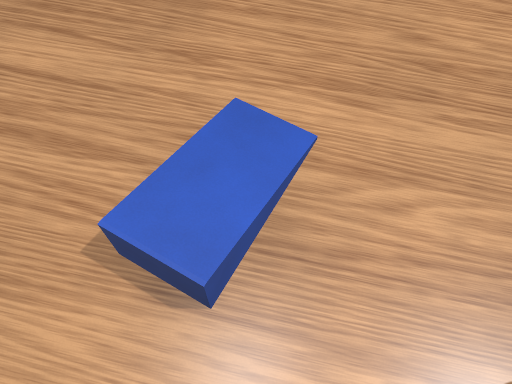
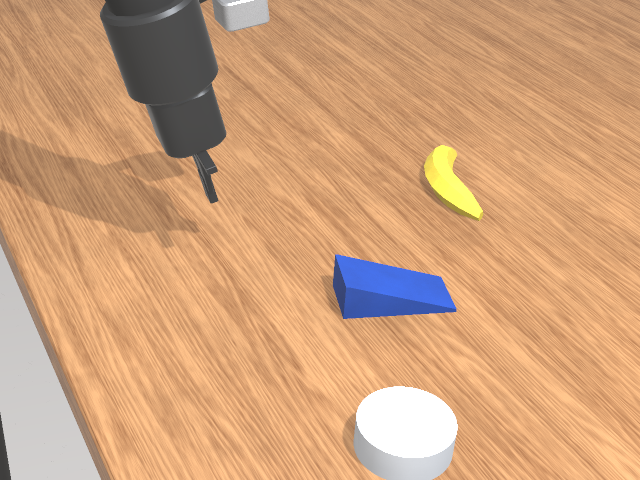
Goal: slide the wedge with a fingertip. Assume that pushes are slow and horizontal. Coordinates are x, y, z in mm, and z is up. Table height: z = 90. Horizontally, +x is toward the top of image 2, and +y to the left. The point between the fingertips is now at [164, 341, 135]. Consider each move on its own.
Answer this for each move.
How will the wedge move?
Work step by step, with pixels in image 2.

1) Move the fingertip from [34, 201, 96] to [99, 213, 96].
Center of mass: [379, 288]
Path: [374, 334] to [357, 285]
Looking along the push, its line passes 16 mm left of the center of mass.
Pushing on the left turns it clockwise.
Answer: It slides, and turns clockwise by about 45° (seen from above).

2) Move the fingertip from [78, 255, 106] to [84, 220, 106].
Center of mass: [379, 288]
Path: [307, 288] to [349, 286]
The line of the push goes through the center of mass.
That leaves almost no lever to turn it.
Answer: It slides along with almost no turn.

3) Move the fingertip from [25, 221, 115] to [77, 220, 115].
Center of mass: [379, 288]
Path: [352, 320] to [350, 281]
Looking along the push, its line passes 25 mm left of the center of mass.
Pushing on the left turns it clockwise.
Answer: It slides, and turns clockwise by about 20° (seen from above).

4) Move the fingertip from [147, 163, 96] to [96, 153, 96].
Center of mass: [379, 288]
Path: [412, 256] to [427, 291]
Looking along the push, its line passes 42 mm left of the center of mass.
Pushing on the left turns it clockwise.
Answer: It slides, and turns clockwise by about 30° (seen from above).

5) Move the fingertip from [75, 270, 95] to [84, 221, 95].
Center of mass: [379, 288]
Path: [288, 299] to [347, 296]
The line of the push goes through the center of mass.
That leaves almost no lever to turn it.
Answer: It slides along with almost no turn.

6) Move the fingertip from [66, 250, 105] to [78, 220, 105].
Center of mass: [379, 288]
Path: [313, 297] to [349, 290]
The line of the push goes through the center of mass.
That leaves almost no lever to turn it.
Answer: It slides along with almost no turn.
